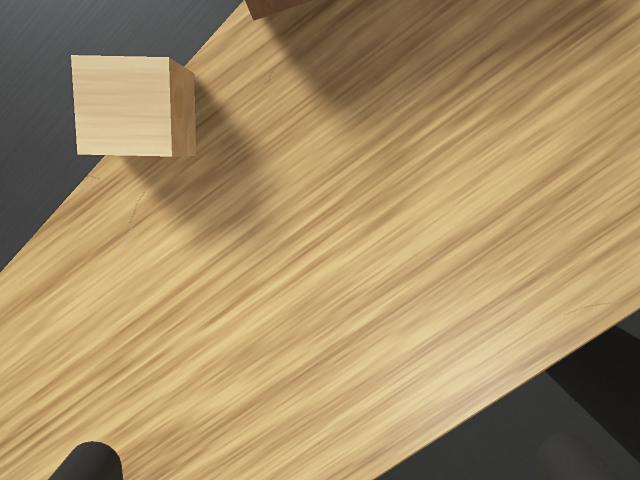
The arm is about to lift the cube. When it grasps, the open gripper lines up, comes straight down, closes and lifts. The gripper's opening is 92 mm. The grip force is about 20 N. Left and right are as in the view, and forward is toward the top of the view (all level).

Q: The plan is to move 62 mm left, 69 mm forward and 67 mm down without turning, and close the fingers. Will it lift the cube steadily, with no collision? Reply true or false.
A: true

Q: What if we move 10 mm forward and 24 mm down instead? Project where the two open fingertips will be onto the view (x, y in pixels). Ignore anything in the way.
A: (158, 384) and (497, 378)

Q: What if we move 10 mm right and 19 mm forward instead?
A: (165, 396) and (585, 389)

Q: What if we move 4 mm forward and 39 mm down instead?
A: (176, 377) and (478, 371)

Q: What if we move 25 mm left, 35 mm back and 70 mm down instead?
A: (139, 435) and (379, 431)
